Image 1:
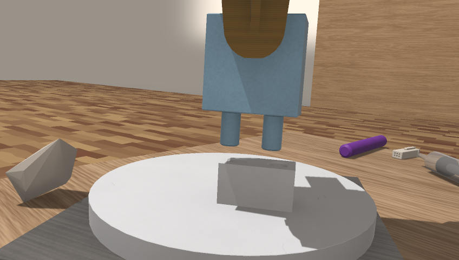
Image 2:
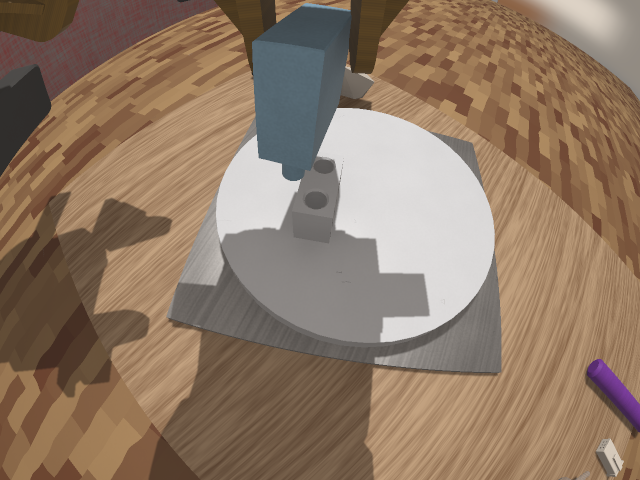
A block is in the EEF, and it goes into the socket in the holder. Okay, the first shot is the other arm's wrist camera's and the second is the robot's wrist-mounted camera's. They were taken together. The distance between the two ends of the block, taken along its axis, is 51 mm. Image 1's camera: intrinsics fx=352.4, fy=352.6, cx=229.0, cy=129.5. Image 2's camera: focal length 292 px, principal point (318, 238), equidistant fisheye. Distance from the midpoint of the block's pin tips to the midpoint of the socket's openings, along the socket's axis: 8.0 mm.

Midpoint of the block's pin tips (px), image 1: (249, 147)
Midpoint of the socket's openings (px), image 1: (258, 162)
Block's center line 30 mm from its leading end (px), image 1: (255, 71)
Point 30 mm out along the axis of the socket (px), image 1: (262, 91)
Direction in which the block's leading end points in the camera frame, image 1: [-0.06, 0.99, 0.12]
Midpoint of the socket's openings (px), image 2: (320, 180)
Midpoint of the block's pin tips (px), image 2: (300, 157)
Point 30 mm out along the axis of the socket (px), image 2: (324, 115)
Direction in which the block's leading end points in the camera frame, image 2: [-0.10, 0.49, 0.87]
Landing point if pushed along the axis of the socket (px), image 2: (301, 172)
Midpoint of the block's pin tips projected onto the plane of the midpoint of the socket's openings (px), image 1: (248, 166)
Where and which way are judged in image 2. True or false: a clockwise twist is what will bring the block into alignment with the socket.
False
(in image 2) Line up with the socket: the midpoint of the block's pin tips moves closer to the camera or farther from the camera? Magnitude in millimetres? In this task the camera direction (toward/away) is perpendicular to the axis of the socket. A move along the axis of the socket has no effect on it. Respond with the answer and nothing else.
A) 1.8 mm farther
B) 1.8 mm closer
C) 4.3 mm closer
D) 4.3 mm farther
C
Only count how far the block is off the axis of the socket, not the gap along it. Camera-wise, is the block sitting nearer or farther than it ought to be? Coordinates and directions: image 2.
farther
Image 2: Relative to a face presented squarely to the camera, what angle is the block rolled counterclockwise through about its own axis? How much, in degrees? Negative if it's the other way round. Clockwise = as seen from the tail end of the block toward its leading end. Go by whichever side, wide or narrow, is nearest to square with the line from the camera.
-15
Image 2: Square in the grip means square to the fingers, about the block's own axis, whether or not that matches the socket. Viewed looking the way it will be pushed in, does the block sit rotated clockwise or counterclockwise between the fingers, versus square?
clockwise
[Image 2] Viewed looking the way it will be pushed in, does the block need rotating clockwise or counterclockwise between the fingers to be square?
counterclockwise
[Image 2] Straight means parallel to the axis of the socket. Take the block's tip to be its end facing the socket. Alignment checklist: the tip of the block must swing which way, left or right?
right
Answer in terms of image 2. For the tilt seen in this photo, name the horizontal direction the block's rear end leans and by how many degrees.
Right, 3°
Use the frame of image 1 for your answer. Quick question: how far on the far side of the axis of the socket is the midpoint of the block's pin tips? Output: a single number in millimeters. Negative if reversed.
-7.6
